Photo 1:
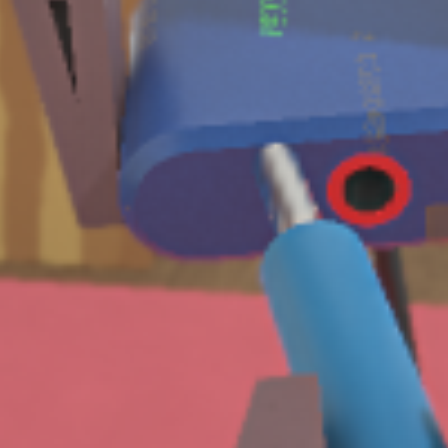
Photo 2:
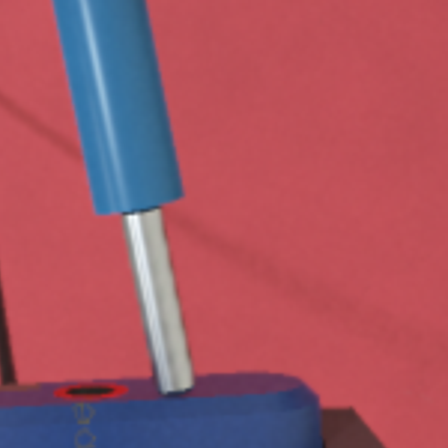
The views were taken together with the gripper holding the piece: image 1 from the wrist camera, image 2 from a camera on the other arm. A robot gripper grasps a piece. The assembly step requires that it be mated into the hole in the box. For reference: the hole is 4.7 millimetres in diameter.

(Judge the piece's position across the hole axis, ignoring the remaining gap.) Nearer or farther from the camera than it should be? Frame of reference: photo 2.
nearer
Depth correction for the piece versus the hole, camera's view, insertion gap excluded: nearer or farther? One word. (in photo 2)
farther
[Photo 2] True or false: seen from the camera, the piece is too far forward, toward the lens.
True
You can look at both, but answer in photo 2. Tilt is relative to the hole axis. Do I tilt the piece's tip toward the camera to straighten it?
Yes.
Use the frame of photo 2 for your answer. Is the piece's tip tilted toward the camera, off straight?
No.
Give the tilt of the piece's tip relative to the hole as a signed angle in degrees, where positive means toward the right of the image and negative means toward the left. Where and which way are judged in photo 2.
+8°
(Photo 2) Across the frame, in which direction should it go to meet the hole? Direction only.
left
